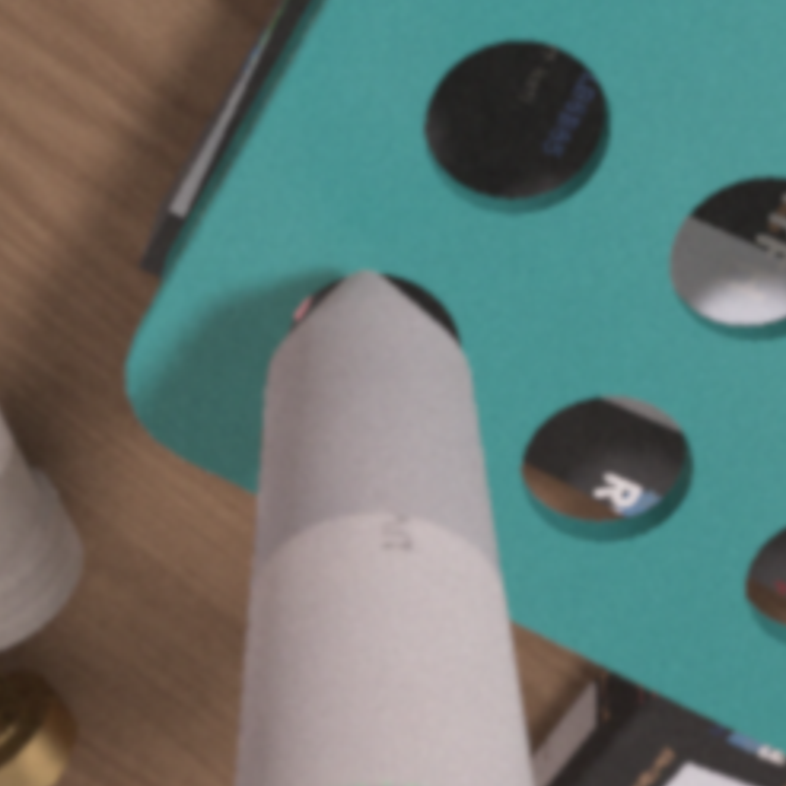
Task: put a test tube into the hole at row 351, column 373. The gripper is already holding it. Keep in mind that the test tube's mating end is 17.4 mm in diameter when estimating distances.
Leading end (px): [365, 289]
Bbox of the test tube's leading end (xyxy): [342, 270, 387, 309]
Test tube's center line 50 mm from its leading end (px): [381, 727]
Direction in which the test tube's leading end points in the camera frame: [0.03, -0.42, 0.91]
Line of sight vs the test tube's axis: 32°
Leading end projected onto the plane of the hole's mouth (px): [365, 252]
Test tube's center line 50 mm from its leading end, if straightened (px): [360, 665]
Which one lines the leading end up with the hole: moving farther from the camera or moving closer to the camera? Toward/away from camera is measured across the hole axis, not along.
Farther
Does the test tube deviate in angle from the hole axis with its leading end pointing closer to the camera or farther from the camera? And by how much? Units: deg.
Closer, 6°
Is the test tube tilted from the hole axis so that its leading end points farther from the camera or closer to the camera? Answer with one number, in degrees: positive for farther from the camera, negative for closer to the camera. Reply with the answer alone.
-6
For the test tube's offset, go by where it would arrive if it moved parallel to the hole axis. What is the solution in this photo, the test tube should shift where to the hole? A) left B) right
B
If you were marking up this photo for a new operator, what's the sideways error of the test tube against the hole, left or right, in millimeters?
Left, 0.9 mm
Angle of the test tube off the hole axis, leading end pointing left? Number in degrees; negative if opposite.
1
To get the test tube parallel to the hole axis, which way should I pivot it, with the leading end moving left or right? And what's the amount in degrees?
Right, 1°
